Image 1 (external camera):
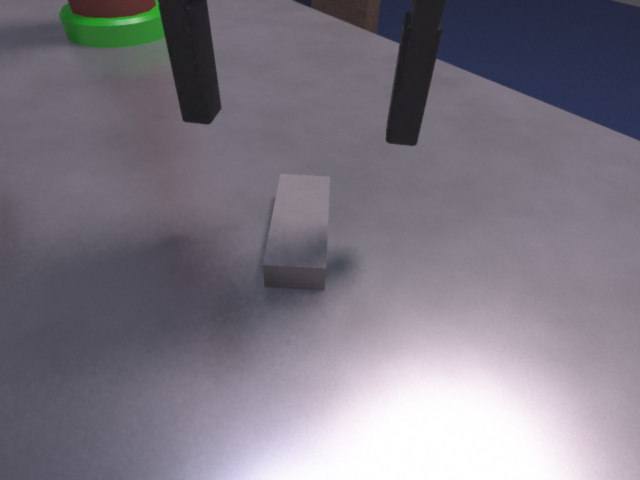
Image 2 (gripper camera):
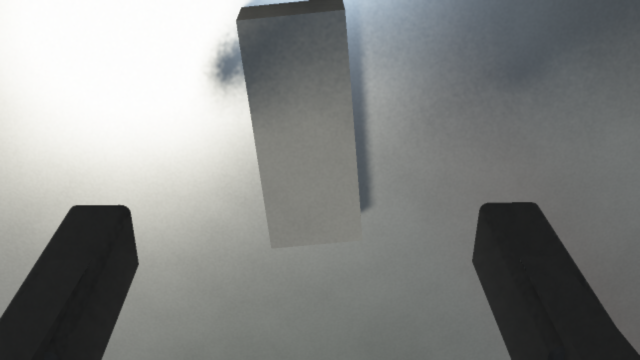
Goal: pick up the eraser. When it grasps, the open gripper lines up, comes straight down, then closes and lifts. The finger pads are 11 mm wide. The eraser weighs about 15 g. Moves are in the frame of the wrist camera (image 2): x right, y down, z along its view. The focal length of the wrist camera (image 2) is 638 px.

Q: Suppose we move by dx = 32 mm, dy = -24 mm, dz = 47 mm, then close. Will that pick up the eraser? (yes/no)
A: no

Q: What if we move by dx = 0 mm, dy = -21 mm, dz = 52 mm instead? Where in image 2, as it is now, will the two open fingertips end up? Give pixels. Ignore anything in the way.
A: (193, 139) and (427, 138)

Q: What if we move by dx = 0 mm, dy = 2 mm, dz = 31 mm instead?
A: (175, 232) and (441, 230)

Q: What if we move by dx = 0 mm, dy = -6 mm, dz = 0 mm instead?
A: (134, 205) and (474, 202)
